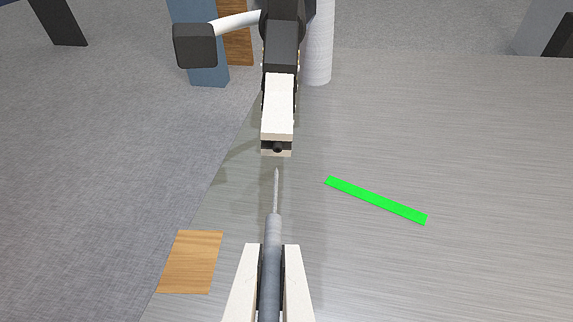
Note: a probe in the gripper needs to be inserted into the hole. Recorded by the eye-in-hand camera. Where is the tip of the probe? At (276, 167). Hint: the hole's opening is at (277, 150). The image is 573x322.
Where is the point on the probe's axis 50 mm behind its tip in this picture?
(272, 243)
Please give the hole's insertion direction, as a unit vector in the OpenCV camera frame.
[0.01, -0.75, 0.67]
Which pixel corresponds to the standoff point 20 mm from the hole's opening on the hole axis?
(276, 175)
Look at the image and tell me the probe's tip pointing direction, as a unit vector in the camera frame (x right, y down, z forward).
[0.00, -0.66, 0.75]
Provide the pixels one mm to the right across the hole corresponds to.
1.6
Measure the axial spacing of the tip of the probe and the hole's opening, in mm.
15.0 mm
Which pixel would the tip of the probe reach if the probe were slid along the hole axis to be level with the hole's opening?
(277, 149)
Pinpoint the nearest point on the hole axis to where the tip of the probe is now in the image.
(276, 168)
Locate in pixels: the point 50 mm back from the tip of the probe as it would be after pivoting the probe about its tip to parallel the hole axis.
(272, 249)
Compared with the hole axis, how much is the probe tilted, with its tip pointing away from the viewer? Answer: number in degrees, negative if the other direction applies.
7
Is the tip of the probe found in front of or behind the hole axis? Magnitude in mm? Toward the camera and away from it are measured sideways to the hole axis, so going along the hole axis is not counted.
In front, 0.9 mm
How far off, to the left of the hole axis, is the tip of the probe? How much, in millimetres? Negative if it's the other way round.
0.0
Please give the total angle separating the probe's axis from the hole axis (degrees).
7°
